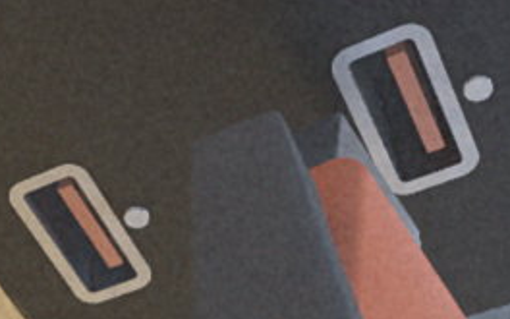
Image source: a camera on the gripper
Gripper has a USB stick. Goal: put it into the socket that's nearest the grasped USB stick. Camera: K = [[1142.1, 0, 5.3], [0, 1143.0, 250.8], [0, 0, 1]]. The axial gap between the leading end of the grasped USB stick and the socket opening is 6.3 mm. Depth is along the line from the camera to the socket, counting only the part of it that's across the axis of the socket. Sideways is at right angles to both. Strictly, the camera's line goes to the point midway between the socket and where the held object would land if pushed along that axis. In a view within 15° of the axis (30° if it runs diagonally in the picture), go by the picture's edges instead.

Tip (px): (353, 185)
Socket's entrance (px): (406, 113)
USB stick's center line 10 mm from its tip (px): (348, 261)
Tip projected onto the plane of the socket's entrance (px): (344, 137)
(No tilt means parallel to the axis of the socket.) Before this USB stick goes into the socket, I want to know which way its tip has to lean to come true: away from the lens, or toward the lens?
Toward the lens
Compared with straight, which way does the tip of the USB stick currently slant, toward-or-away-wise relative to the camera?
Away from the camera
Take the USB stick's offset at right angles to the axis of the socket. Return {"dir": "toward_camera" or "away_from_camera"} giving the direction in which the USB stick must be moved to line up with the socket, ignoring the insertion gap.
{"dir": "toward_camera"}
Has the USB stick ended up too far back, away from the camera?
Yes
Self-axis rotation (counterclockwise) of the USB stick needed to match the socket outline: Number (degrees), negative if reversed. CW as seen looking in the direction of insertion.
-9
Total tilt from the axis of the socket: 10°
